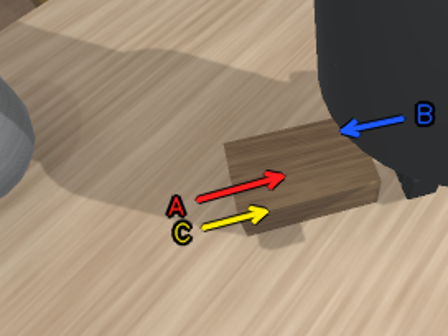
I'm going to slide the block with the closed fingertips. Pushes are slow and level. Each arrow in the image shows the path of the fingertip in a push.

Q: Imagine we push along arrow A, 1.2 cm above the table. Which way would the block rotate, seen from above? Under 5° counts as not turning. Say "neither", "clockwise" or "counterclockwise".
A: neither
